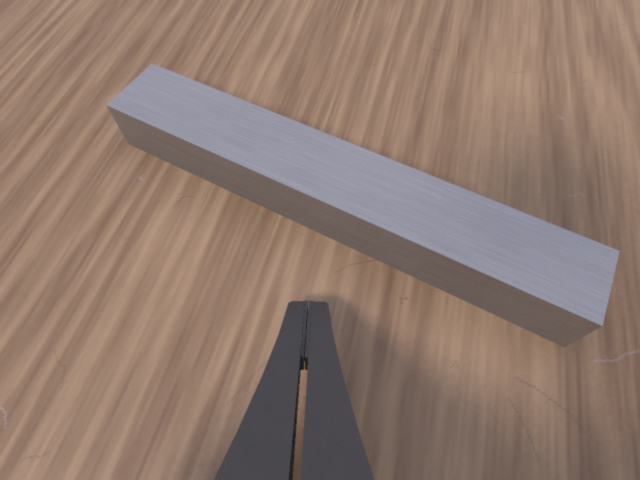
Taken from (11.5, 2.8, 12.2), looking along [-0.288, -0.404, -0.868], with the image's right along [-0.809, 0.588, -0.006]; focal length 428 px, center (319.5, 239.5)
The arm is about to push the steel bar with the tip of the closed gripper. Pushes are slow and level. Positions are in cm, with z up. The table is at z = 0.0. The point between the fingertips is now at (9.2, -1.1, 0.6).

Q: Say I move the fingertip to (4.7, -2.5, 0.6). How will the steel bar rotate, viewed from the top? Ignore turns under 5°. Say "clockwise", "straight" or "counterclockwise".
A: counterclockwise

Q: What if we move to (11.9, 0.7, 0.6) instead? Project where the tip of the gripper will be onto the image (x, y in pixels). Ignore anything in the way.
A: (262, 419)

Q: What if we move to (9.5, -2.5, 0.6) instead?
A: (273, 275)

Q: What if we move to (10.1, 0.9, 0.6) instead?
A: (324, 382)

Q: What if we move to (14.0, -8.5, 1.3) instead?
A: (44, 203)

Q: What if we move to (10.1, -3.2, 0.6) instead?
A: (243, 268)
